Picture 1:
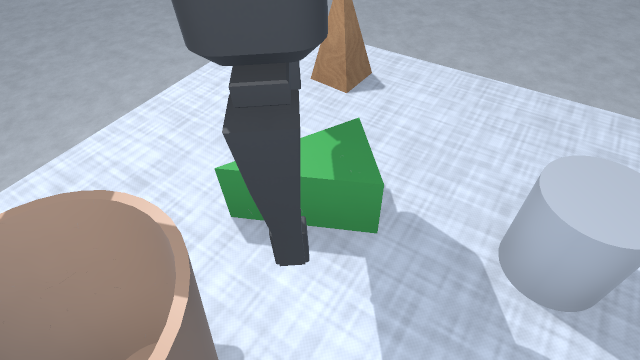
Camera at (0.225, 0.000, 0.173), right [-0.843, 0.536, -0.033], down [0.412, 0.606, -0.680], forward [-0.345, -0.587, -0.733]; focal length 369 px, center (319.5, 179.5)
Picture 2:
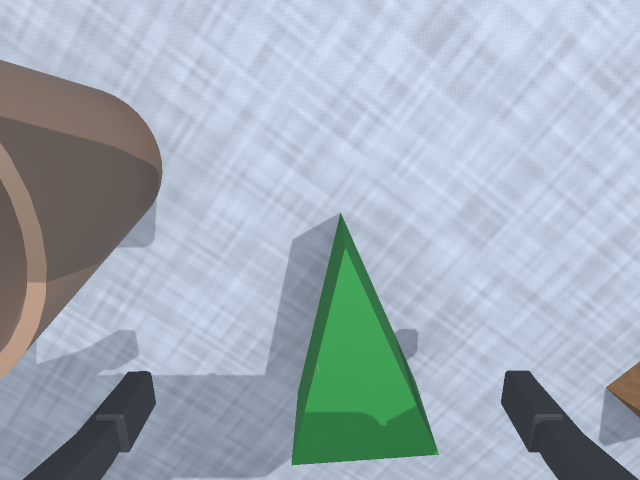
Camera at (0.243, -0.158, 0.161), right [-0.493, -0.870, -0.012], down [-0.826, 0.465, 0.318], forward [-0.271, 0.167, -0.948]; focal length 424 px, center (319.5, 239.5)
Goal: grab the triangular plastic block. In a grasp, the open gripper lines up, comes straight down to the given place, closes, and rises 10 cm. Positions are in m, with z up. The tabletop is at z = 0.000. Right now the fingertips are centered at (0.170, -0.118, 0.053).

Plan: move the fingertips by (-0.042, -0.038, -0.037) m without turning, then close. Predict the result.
A finger hits the triangular plastic block on the way in.

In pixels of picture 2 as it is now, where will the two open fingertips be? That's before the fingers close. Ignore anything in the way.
(330, 365) and (595, 365)

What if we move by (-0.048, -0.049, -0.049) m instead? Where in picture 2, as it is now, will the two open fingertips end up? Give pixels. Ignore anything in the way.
(359, 350) and (609, 349)

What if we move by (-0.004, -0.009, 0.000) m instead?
(187, 385) and (536, 384)
